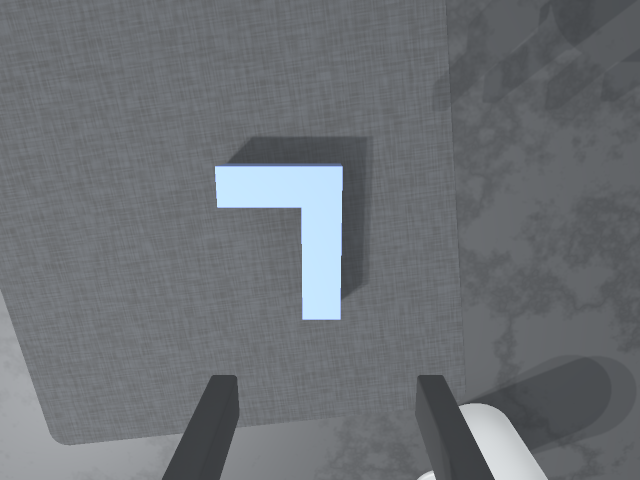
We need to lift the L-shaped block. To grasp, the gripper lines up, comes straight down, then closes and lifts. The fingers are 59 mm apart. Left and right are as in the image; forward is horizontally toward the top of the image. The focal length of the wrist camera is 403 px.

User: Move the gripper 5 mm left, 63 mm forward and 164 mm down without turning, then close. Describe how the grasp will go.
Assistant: A finger hits the L-shaped block on the way in.

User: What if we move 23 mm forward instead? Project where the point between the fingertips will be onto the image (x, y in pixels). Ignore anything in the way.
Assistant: [327, 330]

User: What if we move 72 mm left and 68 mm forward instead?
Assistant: [85, 190]

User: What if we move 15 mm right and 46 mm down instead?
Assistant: [361, 331]

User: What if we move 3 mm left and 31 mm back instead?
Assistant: [317, 469]

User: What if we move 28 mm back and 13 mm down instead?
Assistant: [326, 435]

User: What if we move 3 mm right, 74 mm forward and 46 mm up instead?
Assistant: [346, 190]
